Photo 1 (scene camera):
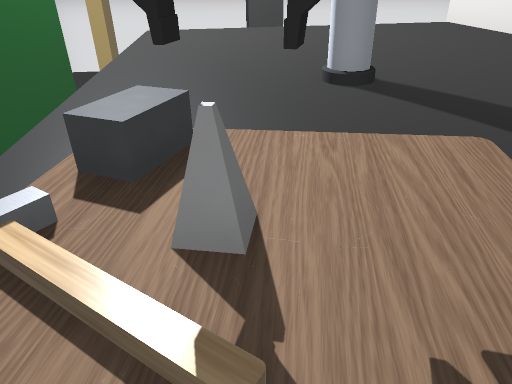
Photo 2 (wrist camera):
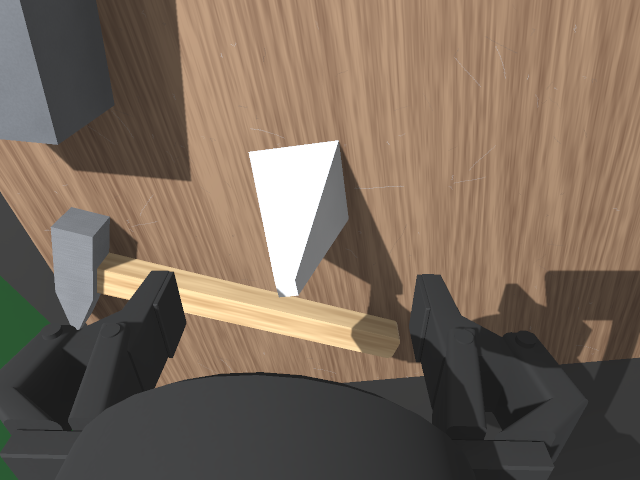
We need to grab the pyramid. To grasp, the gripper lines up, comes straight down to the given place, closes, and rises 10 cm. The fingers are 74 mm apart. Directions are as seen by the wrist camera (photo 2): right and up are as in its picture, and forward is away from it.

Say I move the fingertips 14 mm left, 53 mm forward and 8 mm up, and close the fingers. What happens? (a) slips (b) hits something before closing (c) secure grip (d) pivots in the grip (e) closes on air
c

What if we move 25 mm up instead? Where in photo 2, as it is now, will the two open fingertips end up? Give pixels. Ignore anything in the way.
(180, 221) and (412, 224)

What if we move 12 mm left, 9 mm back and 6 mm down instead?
(131, 322) and (379, 326)

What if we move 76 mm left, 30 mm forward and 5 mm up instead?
(11, 275) and (198, 278)
